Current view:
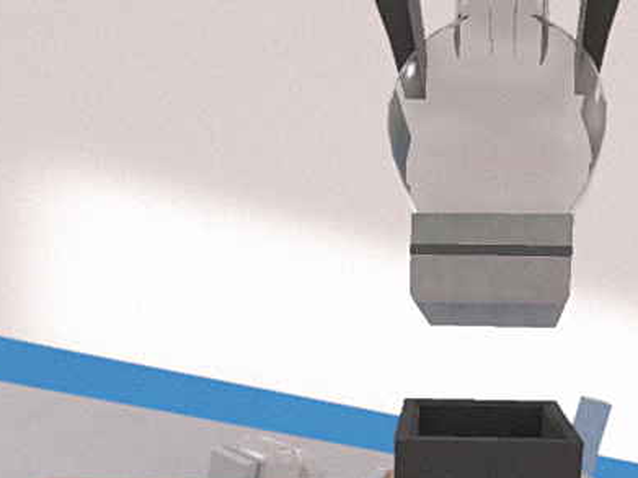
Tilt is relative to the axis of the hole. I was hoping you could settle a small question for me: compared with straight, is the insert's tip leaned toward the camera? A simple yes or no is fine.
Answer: Yes
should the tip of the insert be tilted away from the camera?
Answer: yes
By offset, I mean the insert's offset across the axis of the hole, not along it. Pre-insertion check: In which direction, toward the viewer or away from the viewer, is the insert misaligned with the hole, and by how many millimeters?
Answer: Toward the viewer, 5.5 mm
